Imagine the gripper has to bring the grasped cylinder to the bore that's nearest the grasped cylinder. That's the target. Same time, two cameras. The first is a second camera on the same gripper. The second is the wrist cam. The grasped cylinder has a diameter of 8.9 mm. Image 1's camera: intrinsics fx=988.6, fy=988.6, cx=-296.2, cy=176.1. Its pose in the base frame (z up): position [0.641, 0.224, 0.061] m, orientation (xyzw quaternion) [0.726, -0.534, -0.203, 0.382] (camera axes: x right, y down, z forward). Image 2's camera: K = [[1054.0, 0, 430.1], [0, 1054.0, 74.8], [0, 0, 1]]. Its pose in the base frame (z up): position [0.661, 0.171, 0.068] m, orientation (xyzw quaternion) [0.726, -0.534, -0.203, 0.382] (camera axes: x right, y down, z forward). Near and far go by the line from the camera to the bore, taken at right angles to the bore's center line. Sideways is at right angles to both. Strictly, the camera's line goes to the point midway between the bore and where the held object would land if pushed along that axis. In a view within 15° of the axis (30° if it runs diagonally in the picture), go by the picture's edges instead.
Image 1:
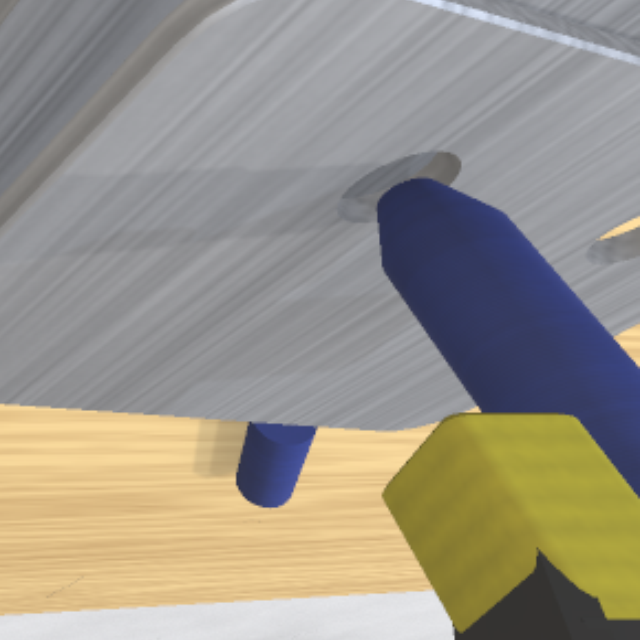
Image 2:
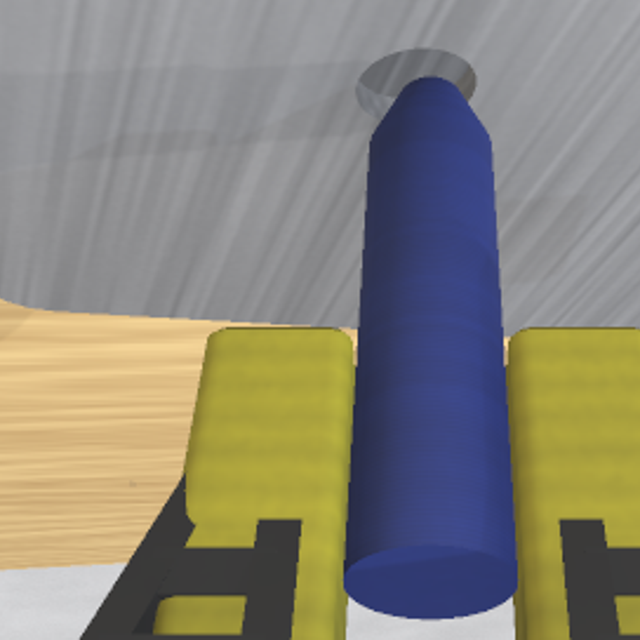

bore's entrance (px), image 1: (397, 188)
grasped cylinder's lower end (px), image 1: (408, 199)
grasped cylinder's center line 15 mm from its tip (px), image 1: (522, 346)
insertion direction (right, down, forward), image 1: [-0.11, -0.77, 0.63]
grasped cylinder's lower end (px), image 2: (430, 99)
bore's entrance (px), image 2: (416, 88)
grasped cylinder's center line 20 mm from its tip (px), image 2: (430, 320)
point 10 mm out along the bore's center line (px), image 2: (431, 199)
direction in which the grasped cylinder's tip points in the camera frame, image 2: [0.00, -0.67, 0.75]
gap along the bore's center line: 0.6 mm
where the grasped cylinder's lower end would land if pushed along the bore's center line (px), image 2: (429, 93)
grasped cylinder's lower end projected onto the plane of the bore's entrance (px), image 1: (404, 193)
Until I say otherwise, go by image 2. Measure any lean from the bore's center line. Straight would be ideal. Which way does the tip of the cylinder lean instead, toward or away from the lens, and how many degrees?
Away from the lens, 10°
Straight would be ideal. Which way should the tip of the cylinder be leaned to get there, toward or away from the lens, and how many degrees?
Toward the lens, 10°
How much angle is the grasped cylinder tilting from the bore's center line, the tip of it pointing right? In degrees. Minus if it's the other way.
6
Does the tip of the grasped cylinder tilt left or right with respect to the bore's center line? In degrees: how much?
6° right
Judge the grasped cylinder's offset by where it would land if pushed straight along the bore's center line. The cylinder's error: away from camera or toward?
Away from the camera.
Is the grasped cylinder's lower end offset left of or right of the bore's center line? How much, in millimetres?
1.0 mm right
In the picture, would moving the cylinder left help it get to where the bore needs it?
Yes
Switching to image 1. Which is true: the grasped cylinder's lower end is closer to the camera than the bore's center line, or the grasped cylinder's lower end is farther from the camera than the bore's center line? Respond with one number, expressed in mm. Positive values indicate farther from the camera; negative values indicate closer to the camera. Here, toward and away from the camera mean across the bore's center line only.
1.3
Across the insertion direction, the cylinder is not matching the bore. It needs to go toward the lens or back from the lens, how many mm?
Toward the lens, 1.3 mm.
